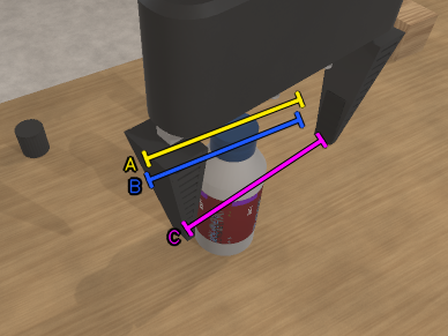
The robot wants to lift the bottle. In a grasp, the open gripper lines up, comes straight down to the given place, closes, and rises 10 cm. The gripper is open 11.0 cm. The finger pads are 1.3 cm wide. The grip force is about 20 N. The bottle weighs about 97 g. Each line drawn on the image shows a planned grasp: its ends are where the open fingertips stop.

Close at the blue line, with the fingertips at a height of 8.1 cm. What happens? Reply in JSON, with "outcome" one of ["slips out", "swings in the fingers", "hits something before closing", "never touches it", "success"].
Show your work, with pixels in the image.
Open fingertips: (149, 180) and (299, 119)
Way in: clear.
The fingers overlap it by 2.1 cm from their tips.
Width at the pads: 3.2 cm
Once gripped, the pads press on it about 30° from head-on.
Weight: about 97 g
Center of mass: (227, 192), 0.4 cm horizontally from the middle of where it's gripped
The pads can hold that.
Answer: {"outcome": "success"}
